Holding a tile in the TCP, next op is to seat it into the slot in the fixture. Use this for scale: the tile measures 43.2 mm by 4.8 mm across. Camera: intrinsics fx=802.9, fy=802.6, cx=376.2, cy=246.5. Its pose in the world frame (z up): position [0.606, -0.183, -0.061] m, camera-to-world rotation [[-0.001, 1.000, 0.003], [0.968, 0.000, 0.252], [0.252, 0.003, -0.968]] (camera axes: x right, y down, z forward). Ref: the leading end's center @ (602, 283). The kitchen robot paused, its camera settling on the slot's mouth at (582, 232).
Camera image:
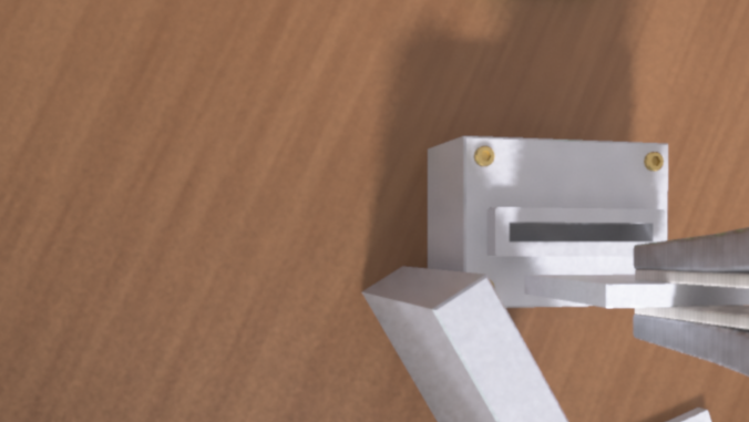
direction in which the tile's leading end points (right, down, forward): [-0.21, -0.01, 0.98]
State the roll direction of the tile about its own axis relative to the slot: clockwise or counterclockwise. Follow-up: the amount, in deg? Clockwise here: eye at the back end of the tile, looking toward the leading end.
0°
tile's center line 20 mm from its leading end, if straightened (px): (647, 287)
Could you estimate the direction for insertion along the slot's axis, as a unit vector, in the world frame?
[0.00, 0.00, -1.00]
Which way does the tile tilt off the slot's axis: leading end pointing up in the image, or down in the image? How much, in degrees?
0°
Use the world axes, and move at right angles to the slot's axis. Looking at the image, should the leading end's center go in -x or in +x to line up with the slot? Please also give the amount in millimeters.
13.5 mm -x
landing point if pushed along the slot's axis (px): (579, 281)
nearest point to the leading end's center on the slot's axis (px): (606, 231)
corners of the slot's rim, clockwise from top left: (508, 221), (653, 223), (653, 242), (508, 241)
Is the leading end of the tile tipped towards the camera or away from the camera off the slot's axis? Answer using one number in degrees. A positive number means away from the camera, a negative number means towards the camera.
2
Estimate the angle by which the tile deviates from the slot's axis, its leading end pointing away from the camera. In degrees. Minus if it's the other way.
2
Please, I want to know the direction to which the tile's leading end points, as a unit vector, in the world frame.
[-0.01, 0.04, -1.00]
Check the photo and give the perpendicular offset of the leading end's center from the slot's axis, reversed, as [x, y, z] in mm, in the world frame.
[-13.5, 1.0, 0.0]
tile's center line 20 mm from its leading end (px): (643, 288)
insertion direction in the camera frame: [-0.25, 0.00, 0.97]
